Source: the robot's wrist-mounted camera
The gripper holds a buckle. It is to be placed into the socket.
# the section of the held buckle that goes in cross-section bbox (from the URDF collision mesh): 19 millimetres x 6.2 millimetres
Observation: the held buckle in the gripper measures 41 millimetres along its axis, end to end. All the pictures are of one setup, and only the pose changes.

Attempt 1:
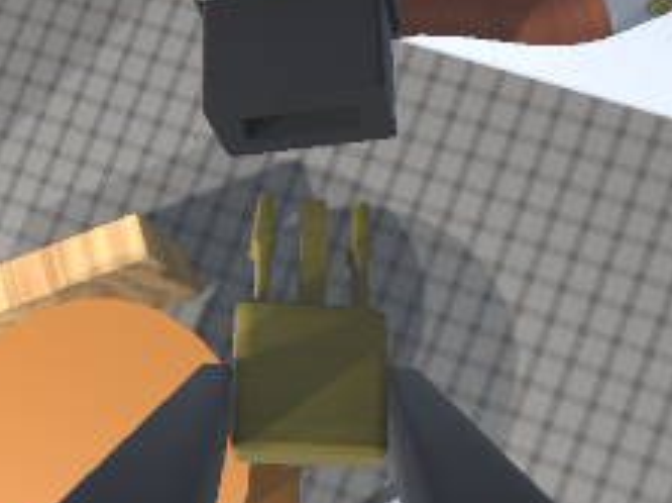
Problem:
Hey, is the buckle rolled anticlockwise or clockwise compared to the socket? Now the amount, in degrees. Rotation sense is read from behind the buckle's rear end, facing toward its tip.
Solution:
20° clockwise

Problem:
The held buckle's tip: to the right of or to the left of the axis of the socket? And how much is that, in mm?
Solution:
1.3 mm right

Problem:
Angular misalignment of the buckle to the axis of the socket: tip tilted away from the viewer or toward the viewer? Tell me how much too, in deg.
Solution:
1° away
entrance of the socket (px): [302, 123]

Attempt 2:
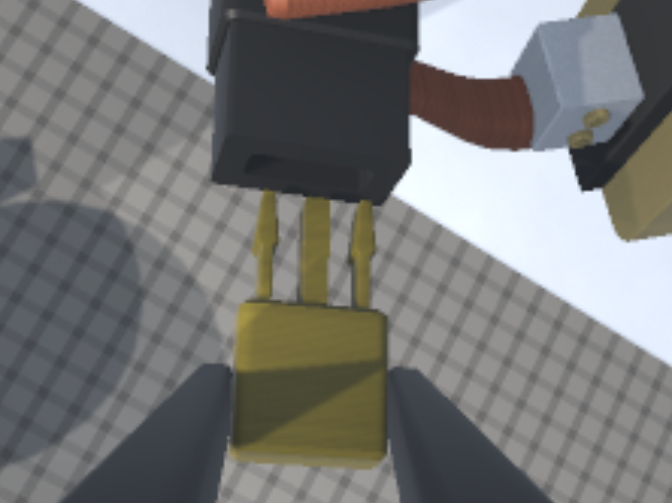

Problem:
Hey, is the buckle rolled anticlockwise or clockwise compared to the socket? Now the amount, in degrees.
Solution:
4° anticlockwise

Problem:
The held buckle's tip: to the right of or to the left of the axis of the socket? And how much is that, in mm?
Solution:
1.0 mm right

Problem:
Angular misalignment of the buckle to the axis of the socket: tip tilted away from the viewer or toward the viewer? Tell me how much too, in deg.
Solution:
1° toward
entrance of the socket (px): [308, 172]

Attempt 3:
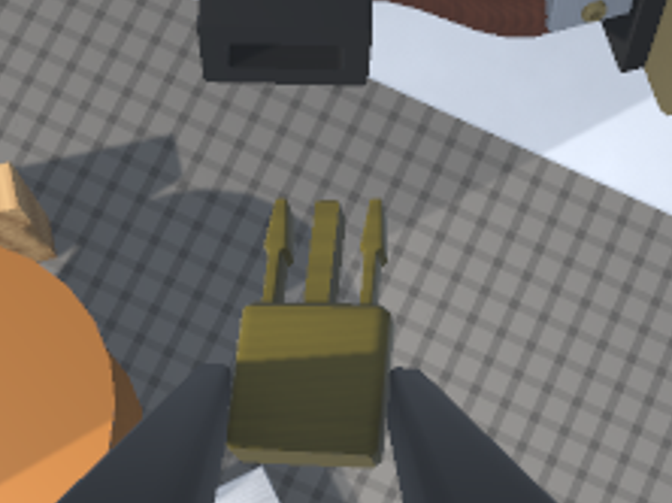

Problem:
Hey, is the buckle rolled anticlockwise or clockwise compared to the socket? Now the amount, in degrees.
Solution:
12° anticlockwise

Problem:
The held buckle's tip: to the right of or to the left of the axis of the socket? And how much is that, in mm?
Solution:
7.9 mm right

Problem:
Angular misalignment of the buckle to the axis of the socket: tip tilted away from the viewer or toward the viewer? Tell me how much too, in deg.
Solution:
0°
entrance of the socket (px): [285, 57]

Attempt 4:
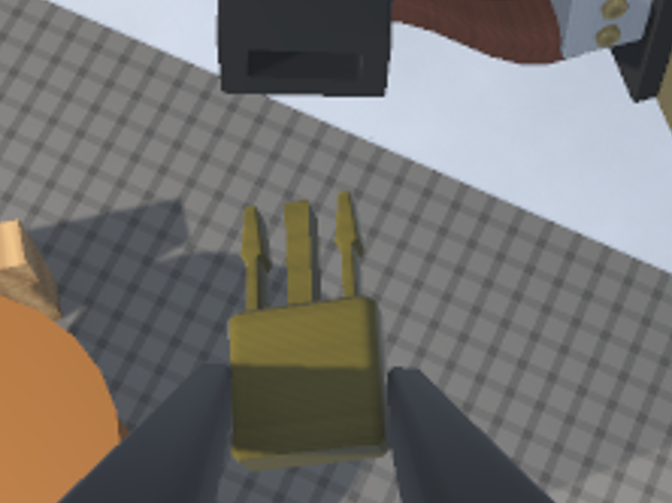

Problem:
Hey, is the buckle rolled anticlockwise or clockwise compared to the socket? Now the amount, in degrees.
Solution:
15° anticlockwise

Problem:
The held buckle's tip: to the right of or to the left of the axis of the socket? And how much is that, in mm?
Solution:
0.0 mm

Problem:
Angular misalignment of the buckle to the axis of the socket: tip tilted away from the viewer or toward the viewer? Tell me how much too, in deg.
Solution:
4° toward
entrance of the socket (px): [304, 65]

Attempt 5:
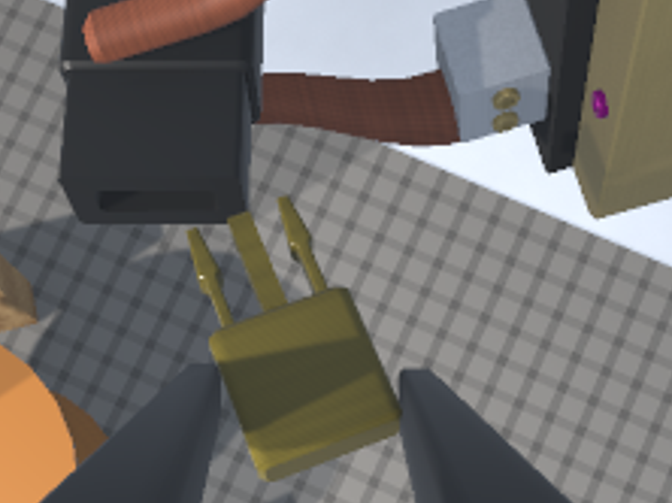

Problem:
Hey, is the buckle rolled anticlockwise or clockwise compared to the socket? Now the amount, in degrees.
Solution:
0°

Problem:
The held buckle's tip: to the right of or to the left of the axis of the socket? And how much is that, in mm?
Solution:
13.3 mm right

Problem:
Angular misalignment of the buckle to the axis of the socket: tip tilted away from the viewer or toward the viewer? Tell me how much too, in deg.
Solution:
7° away
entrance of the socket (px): [156, 201]

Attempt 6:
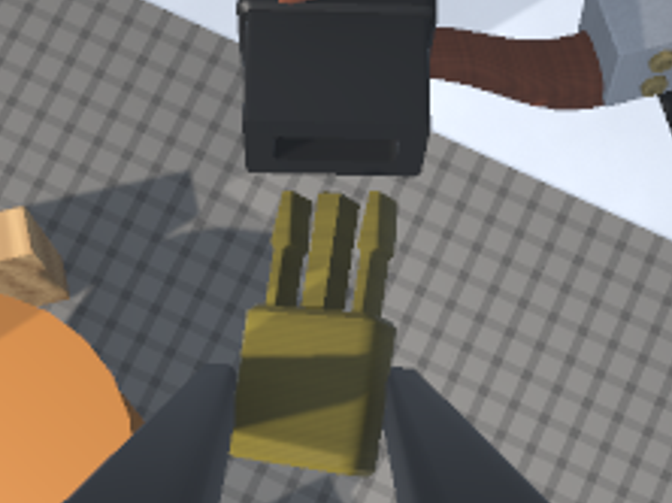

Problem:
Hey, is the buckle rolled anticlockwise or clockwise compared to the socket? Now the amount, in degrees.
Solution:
30° anticlockwise

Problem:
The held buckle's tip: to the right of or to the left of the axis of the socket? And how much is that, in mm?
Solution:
0.7 mm right

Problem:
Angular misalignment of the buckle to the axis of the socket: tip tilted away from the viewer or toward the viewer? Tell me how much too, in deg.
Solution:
15° toward
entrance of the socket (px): [335, 149]

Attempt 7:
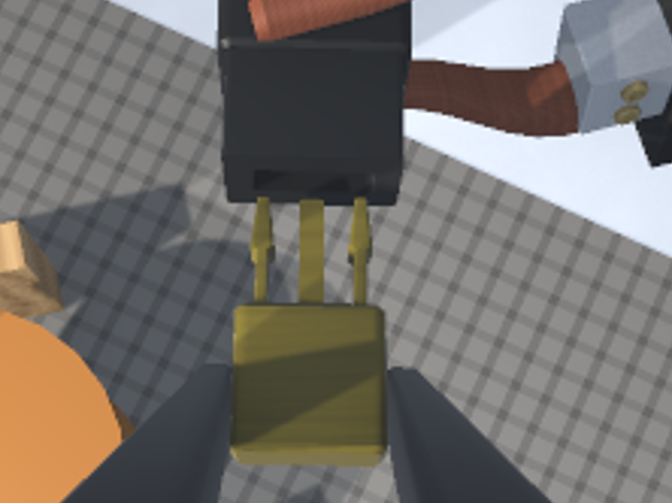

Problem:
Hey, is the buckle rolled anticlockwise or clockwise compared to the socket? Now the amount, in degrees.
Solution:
0°

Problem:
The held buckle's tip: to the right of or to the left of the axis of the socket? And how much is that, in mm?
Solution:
0.0 mm

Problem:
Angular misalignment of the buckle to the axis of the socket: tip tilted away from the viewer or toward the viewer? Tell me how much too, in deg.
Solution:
0°
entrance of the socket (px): [312, 181]
